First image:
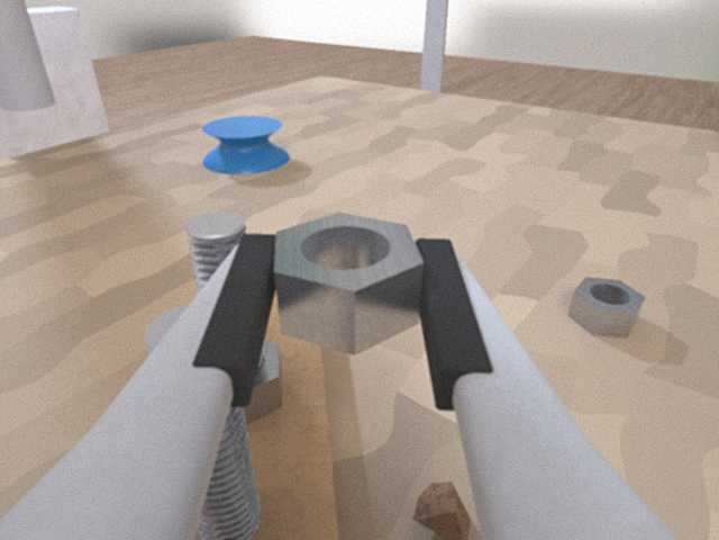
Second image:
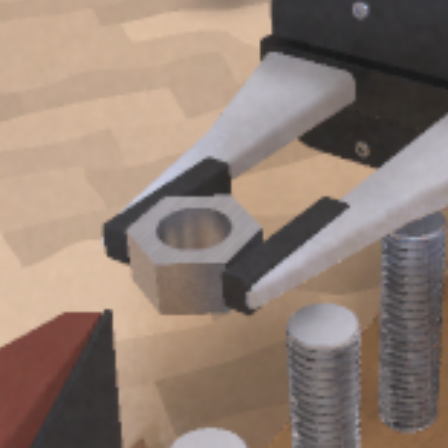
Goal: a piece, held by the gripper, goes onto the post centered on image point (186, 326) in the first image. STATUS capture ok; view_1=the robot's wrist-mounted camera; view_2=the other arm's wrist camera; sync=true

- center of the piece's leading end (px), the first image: [346, 306]
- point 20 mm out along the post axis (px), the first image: [165, 232]
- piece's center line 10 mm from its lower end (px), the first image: [346, 263]
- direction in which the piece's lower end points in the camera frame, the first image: [0.00, 0.85, 0.52]
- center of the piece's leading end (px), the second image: [198, 279]
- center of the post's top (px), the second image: [322, 323]
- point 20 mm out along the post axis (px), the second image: [321, 246]
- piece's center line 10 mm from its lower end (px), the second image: [195, 242]
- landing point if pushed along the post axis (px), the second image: [199, 284]
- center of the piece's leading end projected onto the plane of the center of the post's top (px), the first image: [346, 312]

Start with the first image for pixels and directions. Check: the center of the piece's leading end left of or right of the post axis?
right

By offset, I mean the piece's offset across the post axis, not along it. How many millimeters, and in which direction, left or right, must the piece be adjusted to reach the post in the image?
30.8 mm, left
